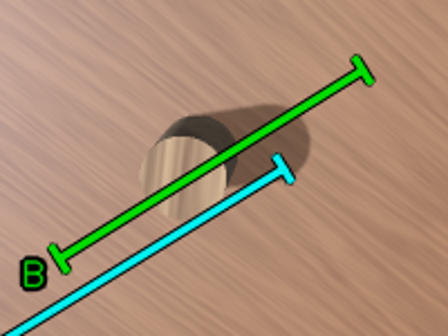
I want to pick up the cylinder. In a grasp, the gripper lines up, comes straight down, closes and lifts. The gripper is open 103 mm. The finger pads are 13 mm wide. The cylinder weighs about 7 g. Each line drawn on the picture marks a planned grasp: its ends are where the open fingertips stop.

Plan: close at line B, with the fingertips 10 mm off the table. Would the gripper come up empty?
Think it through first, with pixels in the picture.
Open fingertips: [59, 258] and [362, 70]
Way in: clear.
The fingers overlap it by 19 mm from their tips.
Width at the pads: 22 mm
Once gripped, the pads press on it head-on.
Weight: about 7 g
Center of mass: [191, 165], 3 mm horizontally from the middle of where it's gripped
The pads can hold that.
Answer: No
